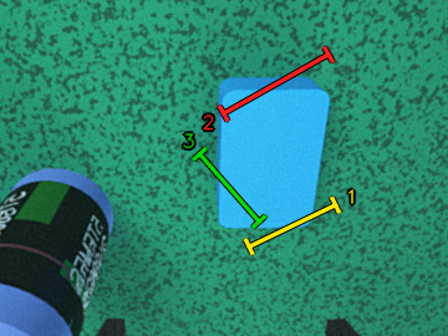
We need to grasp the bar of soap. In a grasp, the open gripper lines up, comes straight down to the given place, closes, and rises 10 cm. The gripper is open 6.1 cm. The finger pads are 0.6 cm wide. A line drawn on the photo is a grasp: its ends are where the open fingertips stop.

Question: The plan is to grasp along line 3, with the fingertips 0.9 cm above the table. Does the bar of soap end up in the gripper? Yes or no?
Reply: No
